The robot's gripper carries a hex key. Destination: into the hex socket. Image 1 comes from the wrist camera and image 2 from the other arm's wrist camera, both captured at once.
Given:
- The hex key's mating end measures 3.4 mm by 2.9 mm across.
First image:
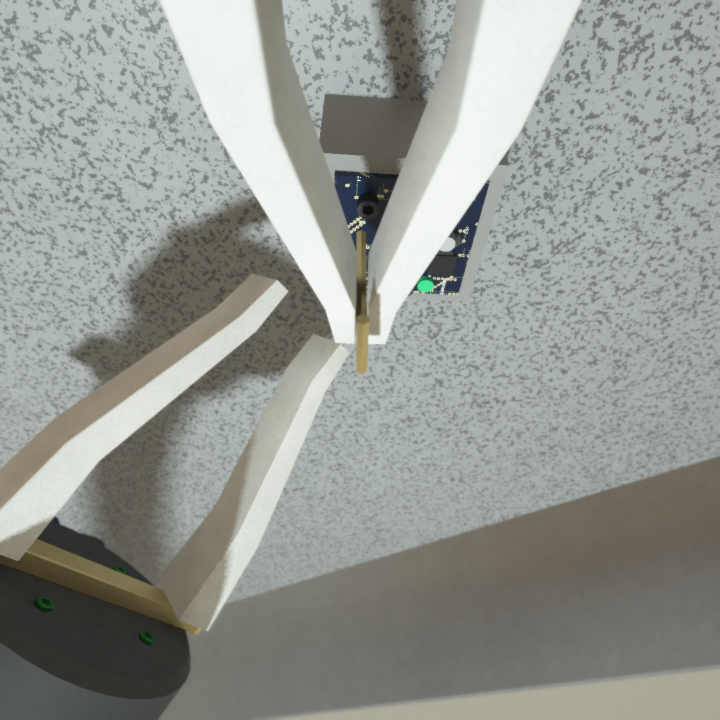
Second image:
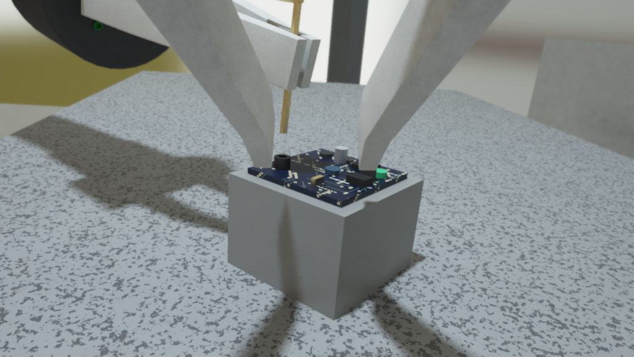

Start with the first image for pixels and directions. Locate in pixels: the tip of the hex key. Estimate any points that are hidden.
(361, 233)
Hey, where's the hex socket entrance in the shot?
(367, 210)
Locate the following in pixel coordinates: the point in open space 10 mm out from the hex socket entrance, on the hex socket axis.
(367, 228)
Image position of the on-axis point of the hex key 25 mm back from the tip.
(361, 290)
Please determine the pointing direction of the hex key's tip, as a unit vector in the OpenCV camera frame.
[0.00, -0.80, 0.60]
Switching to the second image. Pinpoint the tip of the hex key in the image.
(283, 132)
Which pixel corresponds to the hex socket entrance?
(282, 156)
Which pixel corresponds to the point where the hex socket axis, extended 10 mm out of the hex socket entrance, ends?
(283, 133)
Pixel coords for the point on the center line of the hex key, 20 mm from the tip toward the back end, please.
(288, 84)
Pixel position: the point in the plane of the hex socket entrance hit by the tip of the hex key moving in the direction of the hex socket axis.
(282, 158)
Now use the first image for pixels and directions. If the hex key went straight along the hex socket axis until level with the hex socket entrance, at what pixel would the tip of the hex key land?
(361, 213)
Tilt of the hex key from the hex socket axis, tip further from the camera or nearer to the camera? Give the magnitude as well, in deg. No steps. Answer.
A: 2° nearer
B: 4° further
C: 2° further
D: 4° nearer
D
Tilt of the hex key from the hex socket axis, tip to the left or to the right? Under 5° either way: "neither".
neither
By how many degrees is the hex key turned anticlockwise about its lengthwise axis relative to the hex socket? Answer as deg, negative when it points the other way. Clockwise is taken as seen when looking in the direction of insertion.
3
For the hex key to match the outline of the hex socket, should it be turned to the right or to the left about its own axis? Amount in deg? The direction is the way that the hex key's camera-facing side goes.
3° right
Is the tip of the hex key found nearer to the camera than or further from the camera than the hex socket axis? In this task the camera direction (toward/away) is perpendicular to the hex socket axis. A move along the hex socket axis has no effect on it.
further
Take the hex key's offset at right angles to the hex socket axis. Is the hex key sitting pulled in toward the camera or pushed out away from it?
Pushed out away from the camera, 1 mm.
